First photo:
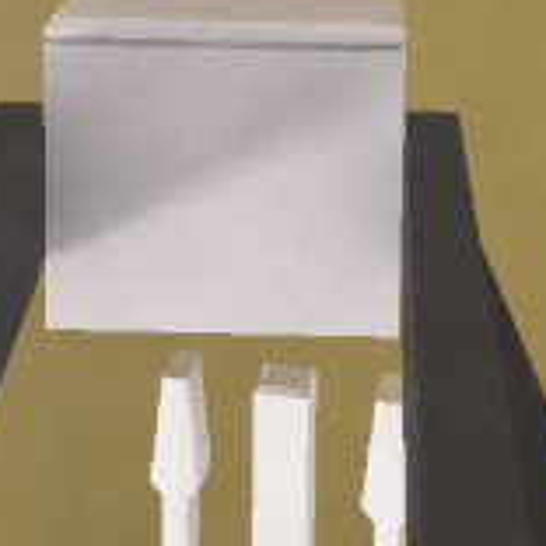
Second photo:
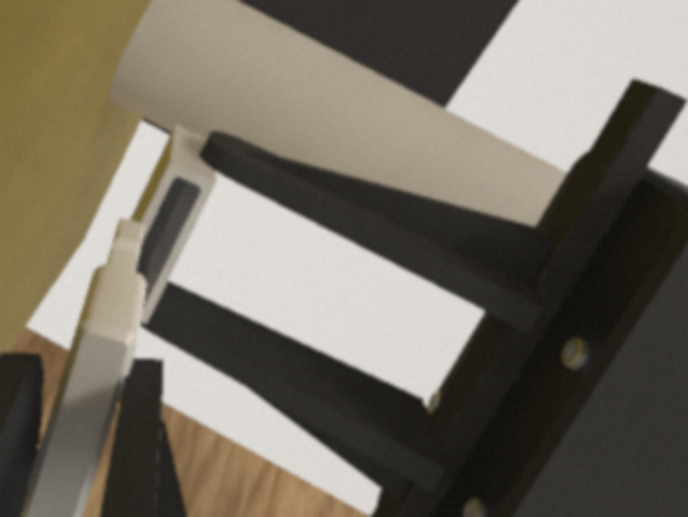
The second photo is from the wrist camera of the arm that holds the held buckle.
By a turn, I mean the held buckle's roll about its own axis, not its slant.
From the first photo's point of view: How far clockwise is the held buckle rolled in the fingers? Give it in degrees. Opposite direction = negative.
-15

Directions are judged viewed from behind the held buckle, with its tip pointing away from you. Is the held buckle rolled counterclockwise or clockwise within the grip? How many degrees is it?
clockwise, 15°

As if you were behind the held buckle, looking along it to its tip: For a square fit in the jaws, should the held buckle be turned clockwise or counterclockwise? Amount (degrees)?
counterclockwise, 15°

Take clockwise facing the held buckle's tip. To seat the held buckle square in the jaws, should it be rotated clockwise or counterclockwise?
clockwise
